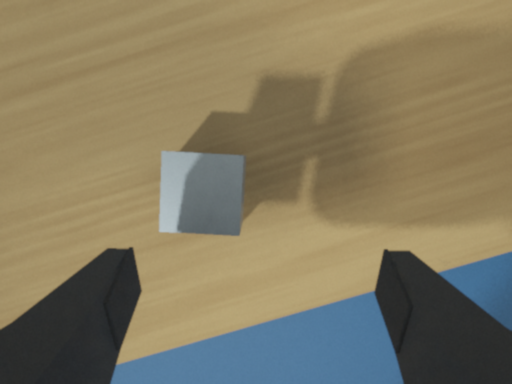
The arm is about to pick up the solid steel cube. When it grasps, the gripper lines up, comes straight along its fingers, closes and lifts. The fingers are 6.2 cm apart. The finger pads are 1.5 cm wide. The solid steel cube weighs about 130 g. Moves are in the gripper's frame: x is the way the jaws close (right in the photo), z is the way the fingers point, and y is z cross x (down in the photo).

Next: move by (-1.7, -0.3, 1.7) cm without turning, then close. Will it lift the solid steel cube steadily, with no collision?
No.

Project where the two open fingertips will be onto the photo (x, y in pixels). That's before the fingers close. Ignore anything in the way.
(93, 219) and (305, 221)
